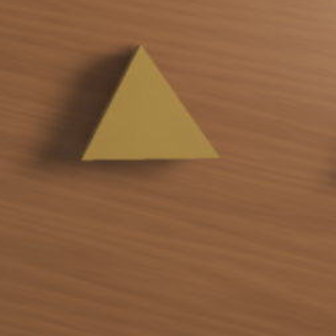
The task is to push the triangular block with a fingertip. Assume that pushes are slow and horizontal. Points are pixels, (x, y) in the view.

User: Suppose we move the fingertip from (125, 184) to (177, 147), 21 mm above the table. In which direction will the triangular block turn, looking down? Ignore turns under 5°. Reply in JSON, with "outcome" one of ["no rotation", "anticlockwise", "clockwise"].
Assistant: {"outcome": "anticlockwise"}
